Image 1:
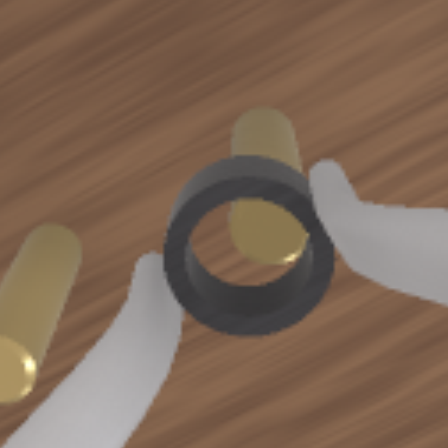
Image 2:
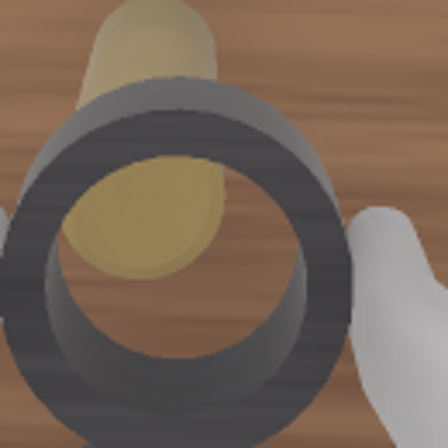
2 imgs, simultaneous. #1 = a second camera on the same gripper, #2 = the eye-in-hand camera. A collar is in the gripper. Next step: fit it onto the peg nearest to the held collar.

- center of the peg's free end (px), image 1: (272, 228)
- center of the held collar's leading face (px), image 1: (248, 231)
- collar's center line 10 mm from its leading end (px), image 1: (248, 252)
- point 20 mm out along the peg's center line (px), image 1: (276, 272)
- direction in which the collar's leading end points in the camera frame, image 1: [0.00, -0.31, 0.95]
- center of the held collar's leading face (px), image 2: (177, 238)
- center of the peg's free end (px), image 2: (139, 198)
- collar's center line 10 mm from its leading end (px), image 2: (176, 275)
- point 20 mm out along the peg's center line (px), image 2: (132, 269)
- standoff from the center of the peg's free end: 3.0 mm
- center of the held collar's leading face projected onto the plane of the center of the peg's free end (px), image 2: (177, 228)
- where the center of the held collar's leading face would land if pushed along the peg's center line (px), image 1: (248, 225)
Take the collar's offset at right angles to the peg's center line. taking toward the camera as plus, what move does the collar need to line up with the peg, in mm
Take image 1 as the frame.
-0.8 mm
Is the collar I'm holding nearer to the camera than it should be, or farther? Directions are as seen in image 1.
It's nearer than it should be.
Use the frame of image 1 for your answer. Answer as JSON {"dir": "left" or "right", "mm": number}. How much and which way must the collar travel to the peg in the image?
{"dir": "right", "mm": 3.9}
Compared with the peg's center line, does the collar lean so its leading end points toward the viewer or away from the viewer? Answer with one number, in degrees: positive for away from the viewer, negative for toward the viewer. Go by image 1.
0
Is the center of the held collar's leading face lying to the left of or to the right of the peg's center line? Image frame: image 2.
right
